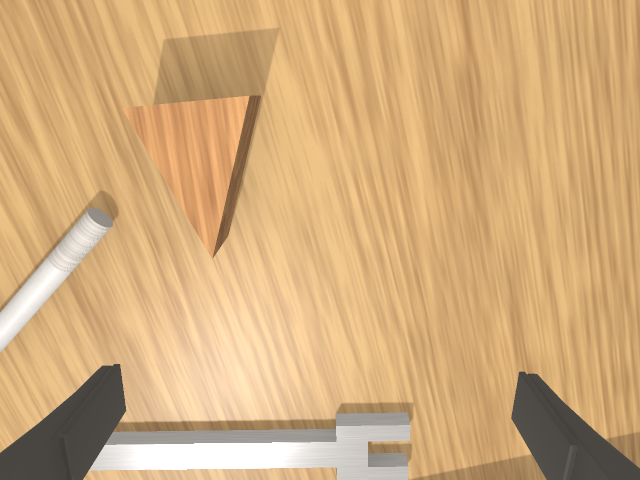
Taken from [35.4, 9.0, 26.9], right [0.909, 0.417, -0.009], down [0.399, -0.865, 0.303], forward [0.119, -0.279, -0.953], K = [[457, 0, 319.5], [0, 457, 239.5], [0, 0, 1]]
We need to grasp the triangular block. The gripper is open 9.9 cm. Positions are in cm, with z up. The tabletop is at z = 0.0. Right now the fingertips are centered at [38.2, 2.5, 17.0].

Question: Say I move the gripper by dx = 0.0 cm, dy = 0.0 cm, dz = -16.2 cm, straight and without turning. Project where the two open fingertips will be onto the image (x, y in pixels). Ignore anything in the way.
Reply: [238, 219] and [405, 222]

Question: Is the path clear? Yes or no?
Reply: No

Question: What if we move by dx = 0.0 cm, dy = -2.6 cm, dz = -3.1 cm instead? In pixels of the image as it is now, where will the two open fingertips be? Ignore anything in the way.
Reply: [139, 390] and [435, 396]

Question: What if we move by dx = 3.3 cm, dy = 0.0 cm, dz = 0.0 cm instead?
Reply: [244, 432] and [622, 440]
